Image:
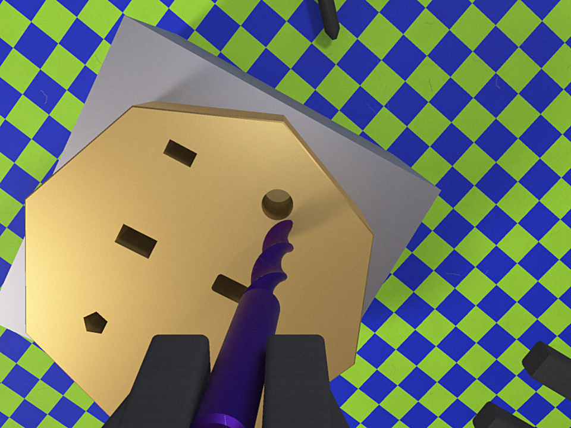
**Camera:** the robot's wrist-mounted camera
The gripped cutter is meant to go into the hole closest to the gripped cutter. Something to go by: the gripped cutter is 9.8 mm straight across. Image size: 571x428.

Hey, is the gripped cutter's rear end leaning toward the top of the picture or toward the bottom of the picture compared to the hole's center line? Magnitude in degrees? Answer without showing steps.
Down, 1°
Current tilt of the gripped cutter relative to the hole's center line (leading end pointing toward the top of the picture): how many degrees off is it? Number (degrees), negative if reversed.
1
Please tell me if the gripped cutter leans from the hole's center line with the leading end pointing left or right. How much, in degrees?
Right, 5°
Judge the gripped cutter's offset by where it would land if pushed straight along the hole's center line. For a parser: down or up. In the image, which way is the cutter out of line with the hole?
down
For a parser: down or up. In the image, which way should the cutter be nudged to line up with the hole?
up
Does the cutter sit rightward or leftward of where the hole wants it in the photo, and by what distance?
Rightward, 1.9 mm
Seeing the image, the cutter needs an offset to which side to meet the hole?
The left
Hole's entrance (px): (277, 204)
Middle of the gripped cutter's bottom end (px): (282, 231)
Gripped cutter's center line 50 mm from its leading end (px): (265, 287)
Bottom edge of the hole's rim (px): (277, 220)
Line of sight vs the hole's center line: 13°
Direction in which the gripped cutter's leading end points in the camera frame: [0.08, -0.26, 0.96]
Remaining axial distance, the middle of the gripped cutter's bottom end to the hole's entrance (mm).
Can't tell exactly from nearly end-on: about 0 to 5 mm. A side view would settle it.
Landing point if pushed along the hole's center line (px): (282, 230)
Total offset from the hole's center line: 9.0 mm
